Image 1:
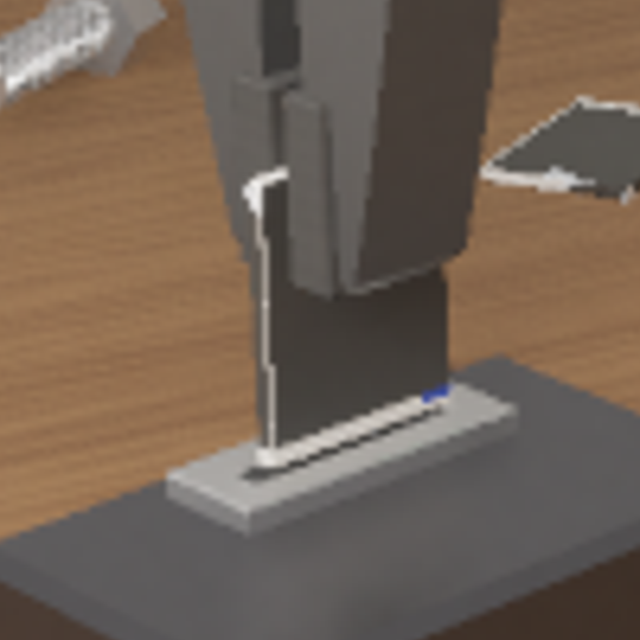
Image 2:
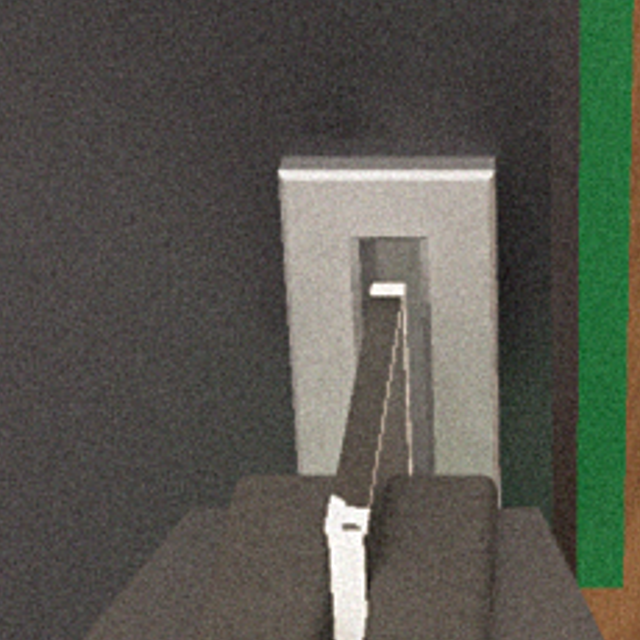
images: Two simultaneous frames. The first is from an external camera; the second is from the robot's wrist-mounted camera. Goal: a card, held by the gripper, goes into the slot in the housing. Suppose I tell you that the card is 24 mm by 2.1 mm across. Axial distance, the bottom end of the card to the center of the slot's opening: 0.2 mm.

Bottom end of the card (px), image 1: [357, 432]
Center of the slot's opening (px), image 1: [344, 438]
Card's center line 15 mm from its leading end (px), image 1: [351, 303]
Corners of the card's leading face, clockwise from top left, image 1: [260, 463], [438, 396], [451, 402], [272, 469]
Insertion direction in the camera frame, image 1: [-0.02, 0.95, 0.31]
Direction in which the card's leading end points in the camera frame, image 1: [-0.02, 0.95, 0.31]
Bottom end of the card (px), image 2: [395, 440]
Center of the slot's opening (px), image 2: [395, 418]
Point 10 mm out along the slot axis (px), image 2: [385, 490]
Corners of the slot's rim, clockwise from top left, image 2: [357, 244], [419, 244], [430, 578], [374, 578]
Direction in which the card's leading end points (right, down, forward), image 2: [0.00, -0.47, 0.89]
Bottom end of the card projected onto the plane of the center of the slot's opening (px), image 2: [395, 439]
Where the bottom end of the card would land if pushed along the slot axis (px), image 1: [357, 433]
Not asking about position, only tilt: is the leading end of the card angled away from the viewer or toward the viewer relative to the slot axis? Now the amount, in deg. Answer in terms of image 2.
0°
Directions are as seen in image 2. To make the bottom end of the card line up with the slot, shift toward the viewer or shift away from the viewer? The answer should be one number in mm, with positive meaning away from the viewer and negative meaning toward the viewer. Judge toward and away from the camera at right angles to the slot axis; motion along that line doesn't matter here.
-1.6
